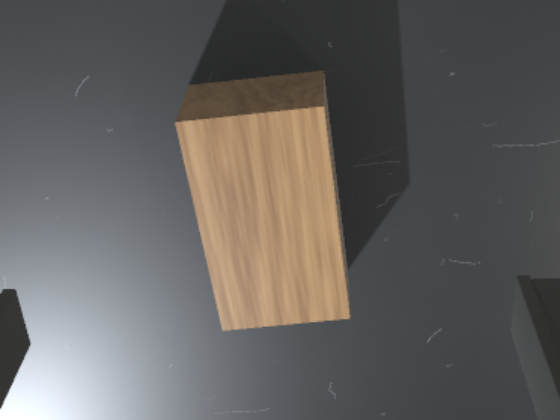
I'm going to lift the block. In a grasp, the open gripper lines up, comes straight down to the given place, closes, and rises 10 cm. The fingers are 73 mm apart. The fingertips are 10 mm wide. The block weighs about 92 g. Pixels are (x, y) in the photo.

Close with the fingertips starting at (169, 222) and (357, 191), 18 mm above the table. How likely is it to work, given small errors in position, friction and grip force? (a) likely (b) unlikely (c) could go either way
a
